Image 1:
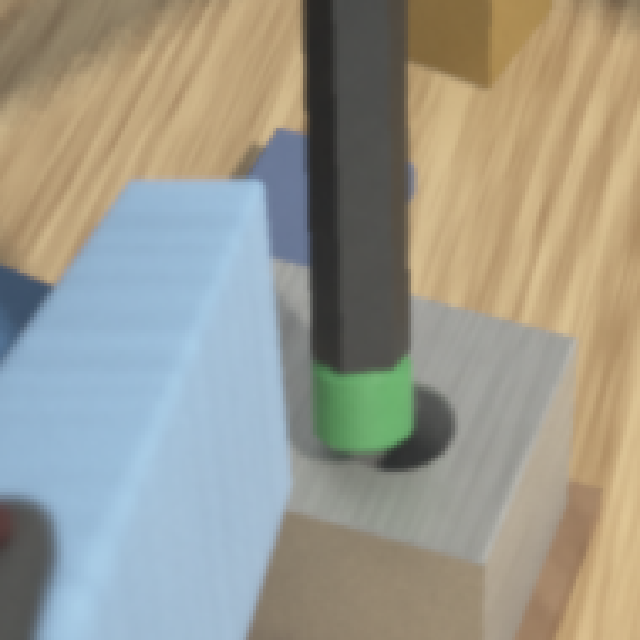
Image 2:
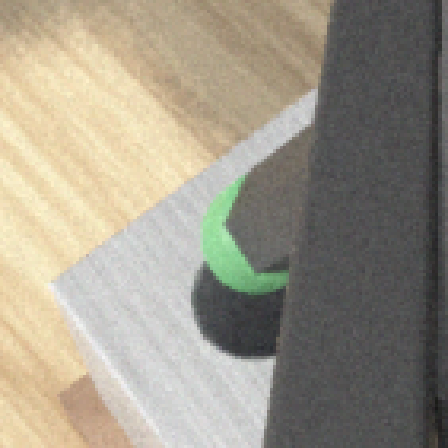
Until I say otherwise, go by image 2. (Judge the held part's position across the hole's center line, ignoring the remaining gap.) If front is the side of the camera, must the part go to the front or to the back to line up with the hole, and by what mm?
To the front, 4.4 mm.
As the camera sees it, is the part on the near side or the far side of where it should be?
the far side
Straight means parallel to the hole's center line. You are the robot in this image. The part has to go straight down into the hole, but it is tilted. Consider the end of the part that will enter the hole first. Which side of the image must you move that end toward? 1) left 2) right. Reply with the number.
2
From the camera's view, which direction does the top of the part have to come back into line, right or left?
Left
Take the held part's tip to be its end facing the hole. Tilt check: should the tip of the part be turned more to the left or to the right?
right
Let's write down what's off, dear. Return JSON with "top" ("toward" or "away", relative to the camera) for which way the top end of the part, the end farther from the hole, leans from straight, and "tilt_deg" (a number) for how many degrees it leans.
{"top": "toward", "tilt_deg": 20}
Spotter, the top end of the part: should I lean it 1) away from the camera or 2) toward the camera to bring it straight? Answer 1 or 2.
1
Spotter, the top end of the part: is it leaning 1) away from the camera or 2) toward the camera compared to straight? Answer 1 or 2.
2
